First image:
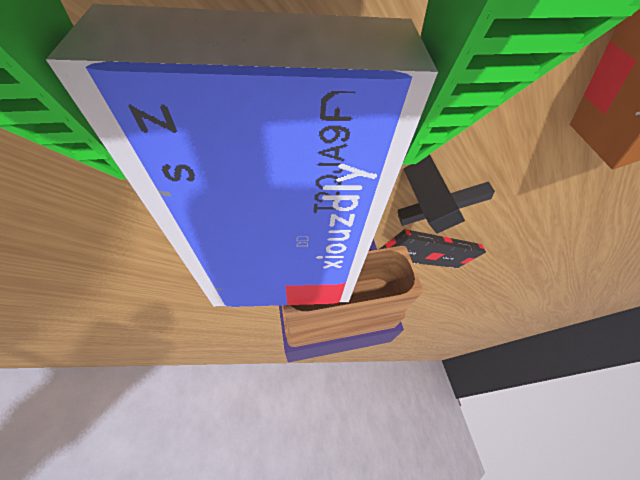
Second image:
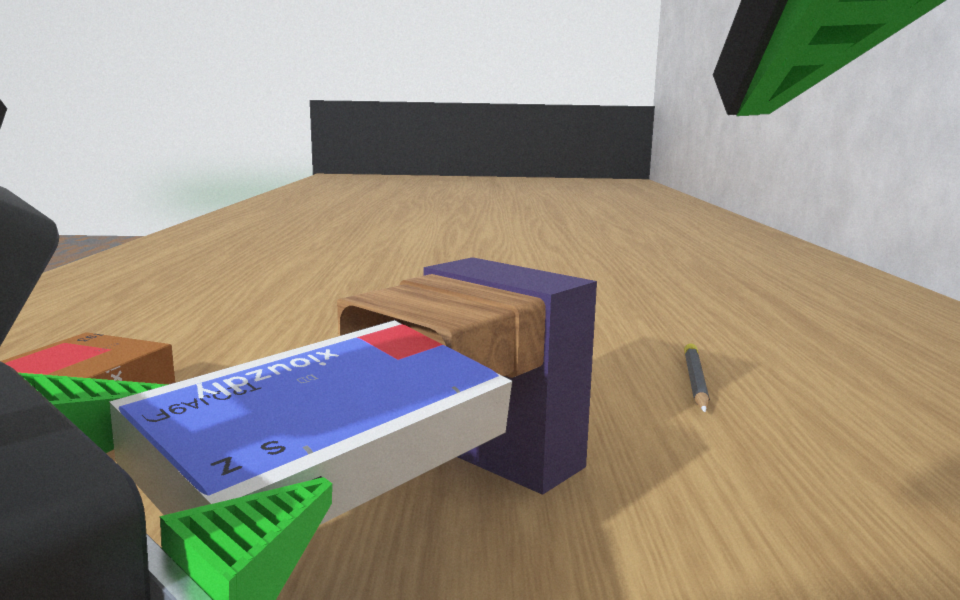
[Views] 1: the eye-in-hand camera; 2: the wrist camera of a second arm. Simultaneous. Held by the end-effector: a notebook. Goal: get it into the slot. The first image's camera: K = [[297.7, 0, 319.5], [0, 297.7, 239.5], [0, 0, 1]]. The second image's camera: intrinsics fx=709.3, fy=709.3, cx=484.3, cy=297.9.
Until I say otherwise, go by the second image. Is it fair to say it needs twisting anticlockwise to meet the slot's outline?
Yes

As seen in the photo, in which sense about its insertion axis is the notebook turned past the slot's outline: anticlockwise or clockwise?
clockwise

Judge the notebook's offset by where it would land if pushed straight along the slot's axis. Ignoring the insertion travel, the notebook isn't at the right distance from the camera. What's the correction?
Move it farther from the camera.

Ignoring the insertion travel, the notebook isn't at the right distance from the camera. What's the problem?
It's too close to the camera.

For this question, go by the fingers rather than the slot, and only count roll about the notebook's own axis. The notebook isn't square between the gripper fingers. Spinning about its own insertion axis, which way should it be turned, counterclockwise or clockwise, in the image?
counterclockwise

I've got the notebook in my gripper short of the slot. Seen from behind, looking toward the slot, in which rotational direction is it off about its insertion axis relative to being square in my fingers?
Clockwise

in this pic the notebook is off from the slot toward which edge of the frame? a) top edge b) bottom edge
b

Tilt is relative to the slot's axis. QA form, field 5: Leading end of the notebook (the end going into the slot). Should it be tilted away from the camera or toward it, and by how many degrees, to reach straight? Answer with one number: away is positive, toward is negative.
2°
